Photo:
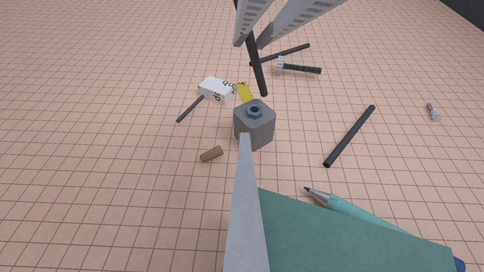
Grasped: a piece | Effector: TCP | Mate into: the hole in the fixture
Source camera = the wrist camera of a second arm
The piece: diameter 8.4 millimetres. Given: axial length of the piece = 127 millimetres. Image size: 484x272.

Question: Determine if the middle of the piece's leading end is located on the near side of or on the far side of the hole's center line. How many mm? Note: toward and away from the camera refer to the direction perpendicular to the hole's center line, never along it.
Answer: 18.8 mm to the far side

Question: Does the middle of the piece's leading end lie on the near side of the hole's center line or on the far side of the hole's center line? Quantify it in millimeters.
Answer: 18.8 mm to the far side

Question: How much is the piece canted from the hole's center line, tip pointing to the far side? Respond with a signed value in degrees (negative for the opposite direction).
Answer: +15.4
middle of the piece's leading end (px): [264, 93]
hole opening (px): [254, 109]
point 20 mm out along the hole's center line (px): [255, 94]
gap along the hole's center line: 6.4 mm
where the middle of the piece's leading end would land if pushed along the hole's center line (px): [263, 98]
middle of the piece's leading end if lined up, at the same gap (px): [254, 104]
